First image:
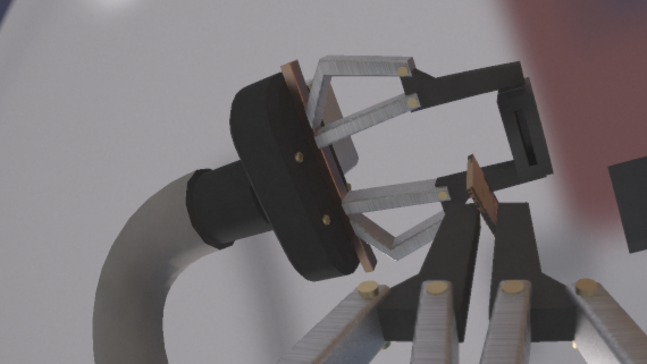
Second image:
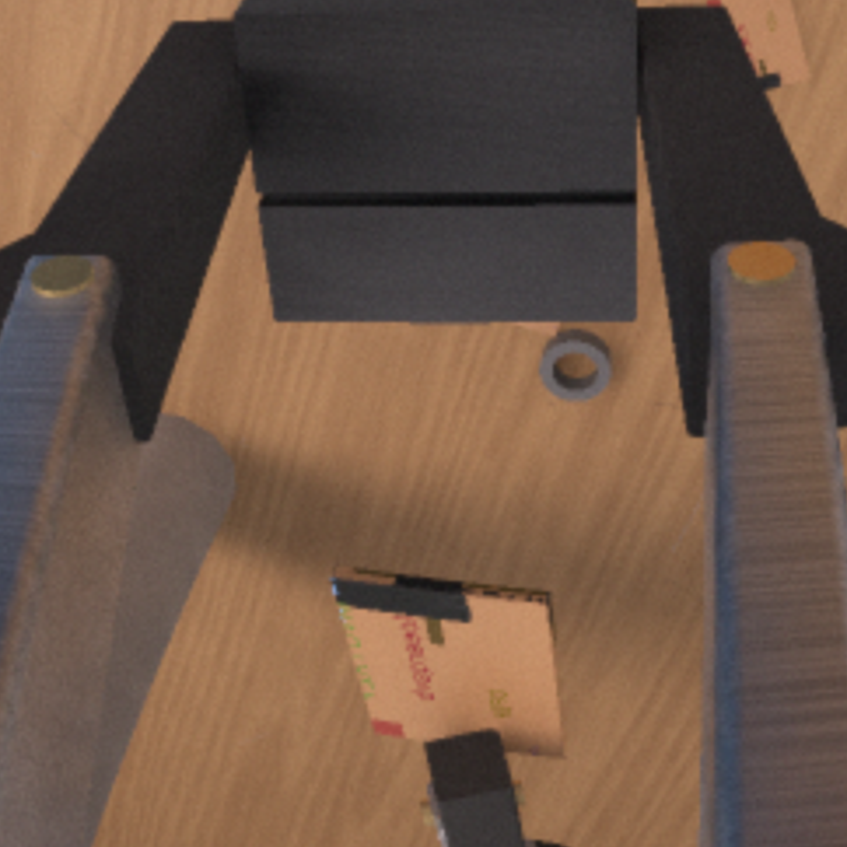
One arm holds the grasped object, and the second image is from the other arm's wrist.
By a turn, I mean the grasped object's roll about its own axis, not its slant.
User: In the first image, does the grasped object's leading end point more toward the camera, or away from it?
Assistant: Away
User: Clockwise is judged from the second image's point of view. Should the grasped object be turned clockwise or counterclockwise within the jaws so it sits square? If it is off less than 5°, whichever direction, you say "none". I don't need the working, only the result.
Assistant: Counterclockwise
